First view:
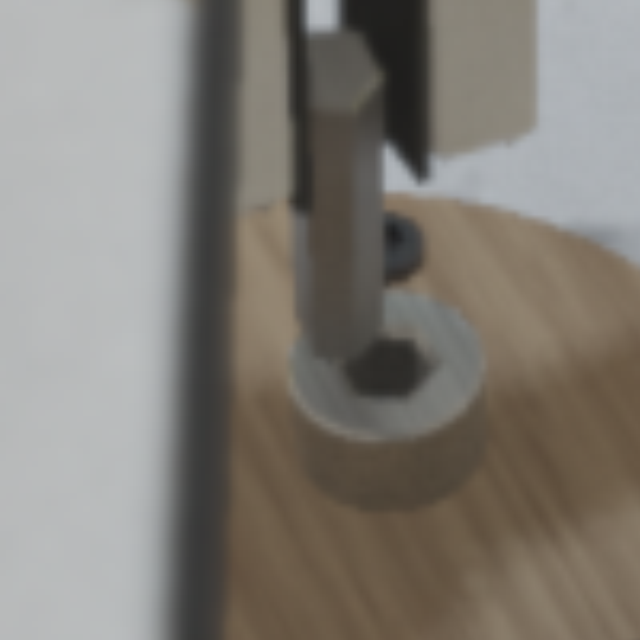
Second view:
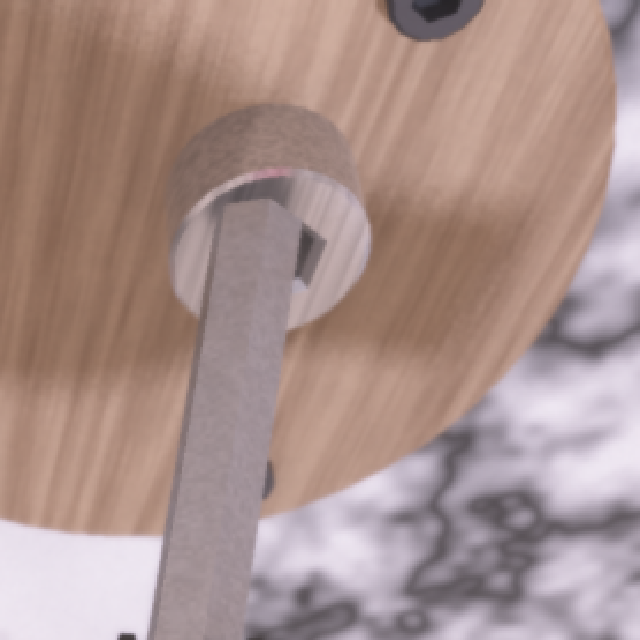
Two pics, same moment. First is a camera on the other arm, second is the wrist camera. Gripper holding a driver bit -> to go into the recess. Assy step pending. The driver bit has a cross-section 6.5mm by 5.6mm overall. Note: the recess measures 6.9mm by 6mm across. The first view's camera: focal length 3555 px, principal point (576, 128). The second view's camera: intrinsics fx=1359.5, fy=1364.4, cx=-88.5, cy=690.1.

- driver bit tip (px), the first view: (339, 326)
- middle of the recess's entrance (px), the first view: (385, 361)
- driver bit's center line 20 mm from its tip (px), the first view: (336, 227)
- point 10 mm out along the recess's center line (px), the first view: (378, 270)
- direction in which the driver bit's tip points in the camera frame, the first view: [-0.05, 0.39, 0.92]
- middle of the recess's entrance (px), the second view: (268, 259)
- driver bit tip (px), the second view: (257, 221)
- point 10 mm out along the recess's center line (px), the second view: (280, 346)
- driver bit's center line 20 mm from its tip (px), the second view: (219, 471)
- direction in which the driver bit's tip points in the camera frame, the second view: [0.20, -0.94, 0.27]
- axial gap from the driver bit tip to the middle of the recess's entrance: 1.1 mm
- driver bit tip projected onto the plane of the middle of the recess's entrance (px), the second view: (256, 212)
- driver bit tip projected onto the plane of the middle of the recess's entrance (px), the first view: (339, 336)
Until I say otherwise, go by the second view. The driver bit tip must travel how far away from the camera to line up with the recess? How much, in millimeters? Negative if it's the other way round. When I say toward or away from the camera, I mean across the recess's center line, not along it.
4.3
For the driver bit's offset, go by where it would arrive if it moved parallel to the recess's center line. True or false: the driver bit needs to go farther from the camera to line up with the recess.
True
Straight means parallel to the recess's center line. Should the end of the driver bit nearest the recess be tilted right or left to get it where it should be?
left
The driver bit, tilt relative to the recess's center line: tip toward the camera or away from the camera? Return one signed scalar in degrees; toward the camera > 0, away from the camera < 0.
17
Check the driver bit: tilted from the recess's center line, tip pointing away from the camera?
no
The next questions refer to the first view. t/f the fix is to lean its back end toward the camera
false
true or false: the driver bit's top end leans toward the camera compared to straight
true
